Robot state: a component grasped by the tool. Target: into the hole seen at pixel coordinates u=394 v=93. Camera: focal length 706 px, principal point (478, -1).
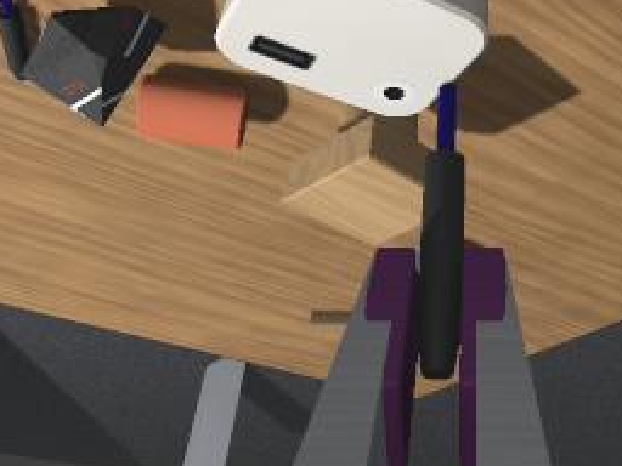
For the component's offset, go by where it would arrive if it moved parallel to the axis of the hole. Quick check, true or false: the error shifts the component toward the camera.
True

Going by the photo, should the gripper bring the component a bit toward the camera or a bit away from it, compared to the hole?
A bit away from the camera, 3 mm.
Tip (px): (448, 86)
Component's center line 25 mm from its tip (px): (444, 192)
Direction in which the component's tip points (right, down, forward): [0.00, -0.72, 0.69]
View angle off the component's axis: 53 deg
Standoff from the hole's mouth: 0 mm
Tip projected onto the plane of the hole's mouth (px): (448, 86)
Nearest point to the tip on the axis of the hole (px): (394, 94)
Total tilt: 1 deg
